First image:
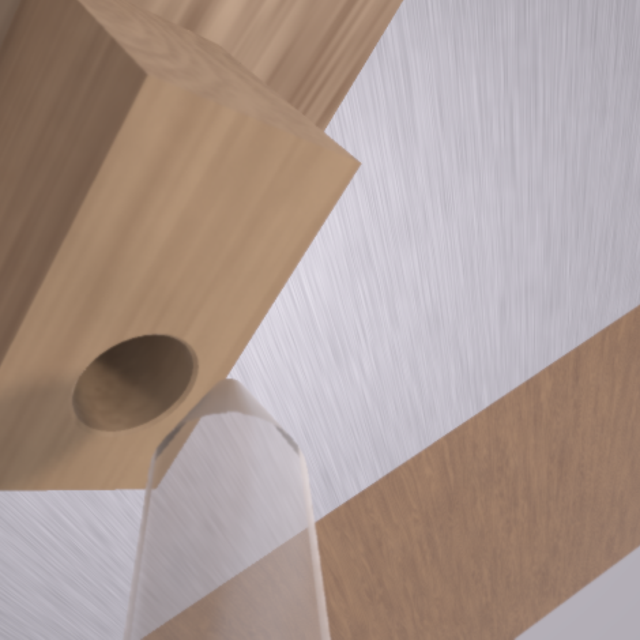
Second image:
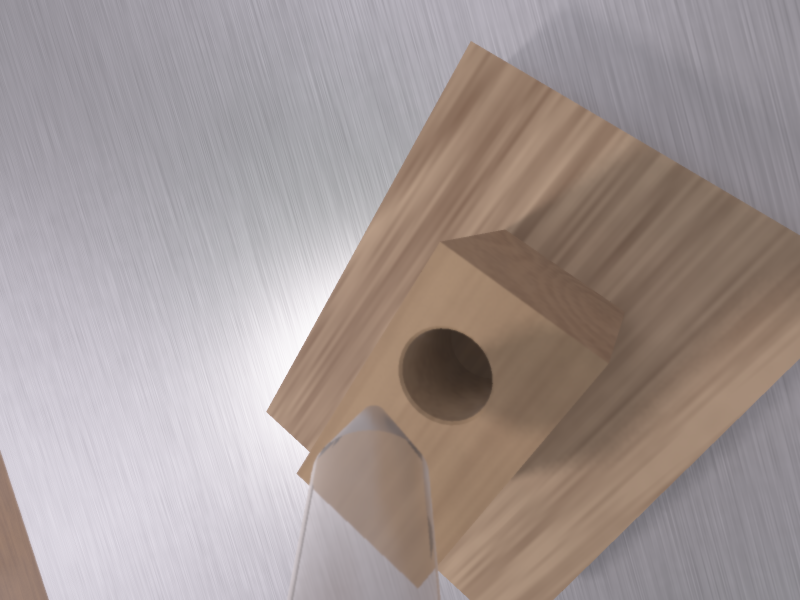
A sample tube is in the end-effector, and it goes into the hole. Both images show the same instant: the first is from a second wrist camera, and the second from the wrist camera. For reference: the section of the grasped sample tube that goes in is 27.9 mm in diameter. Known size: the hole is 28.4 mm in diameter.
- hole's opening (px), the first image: (136, 387)
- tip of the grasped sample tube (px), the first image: (228, 392)
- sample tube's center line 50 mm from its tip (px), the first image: (227, 600)
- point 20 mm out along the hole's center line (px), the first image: (170, 454)
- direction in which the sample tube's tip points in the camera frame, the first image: [-0.01, -0.40, 0.92]
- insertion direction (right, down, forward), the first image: [-0.45, -0.53, 0.71]
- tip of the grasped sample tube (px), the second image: (373, 415)
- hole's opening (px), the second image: (444, 376)
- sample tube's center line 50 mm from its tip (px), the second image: (366, 567)
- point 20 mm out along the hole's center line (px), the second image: (417, 398)
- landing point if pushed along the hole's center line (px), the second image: (399, 396)
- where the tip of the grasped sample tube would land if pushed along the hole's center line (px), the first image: (195, 339)
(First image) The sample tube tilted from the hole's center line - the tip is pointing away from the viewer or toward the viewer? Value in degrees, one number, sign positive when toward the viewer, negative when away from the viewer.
-21
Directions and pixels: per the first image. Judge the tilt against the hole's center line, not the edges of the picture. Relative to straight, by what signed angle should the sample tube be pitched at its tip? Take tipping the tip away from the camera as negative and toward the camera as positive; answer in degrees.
+21°
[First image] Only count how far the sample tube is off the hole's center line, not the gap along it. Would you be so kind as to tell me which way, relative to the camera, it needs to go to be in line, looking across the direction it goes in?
Away from the camera
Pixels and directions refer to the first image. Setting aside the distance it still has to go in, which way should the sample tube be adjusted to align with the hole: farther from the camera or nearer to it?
Farther
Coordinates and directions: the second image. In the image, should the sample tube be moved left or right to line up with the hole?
Right
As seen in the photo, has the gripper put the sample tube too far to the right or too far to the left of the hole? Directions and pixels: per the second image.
It has put it too far to the left.
